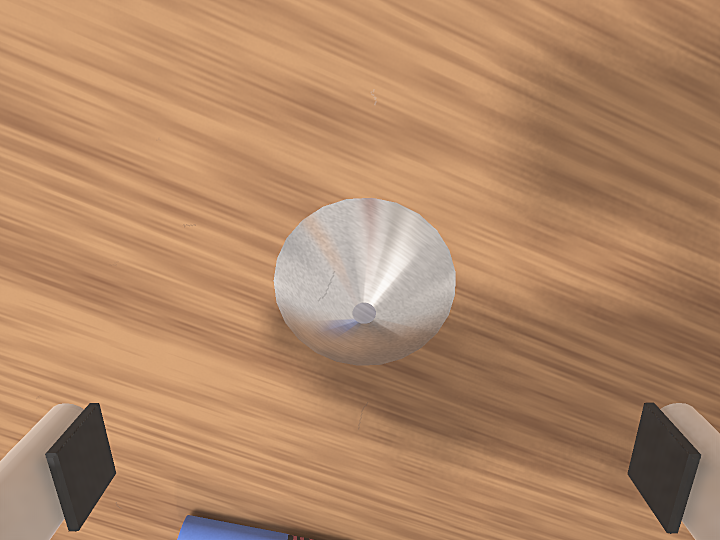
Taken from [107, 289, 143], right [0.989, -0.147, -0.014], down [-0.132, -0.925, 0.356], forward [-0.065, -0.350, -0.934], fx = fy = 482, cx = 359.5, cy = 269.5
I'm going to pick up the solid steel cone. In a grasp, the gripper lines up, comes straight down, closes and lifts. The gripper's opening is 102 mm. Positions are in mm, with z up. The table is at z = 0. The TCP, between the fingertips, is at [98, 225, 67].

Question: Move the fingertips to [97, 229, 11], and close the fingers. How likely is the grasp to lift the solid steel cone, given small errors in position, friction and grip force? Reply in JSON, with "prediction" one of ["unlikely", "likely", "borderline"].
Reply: {"prediction": "unlikely"}

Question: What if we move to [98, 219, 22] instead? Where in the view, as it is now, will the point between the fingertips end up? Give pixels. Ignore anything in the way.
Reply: [371, 347]
